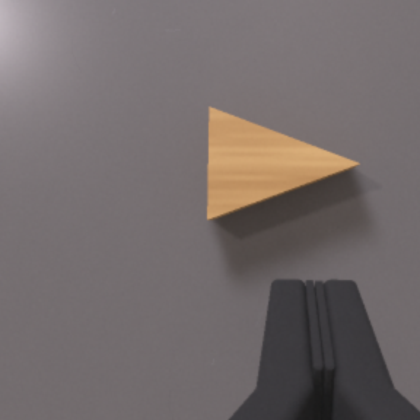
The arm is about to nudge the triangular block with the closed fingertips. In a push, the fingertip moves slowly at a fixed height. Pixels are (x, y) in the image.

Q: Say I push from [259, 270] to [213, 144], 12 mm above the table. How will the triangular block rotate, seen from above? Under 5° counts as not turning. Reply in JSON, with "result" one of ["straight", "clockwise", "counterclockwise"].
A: {"result": "clockwise"}
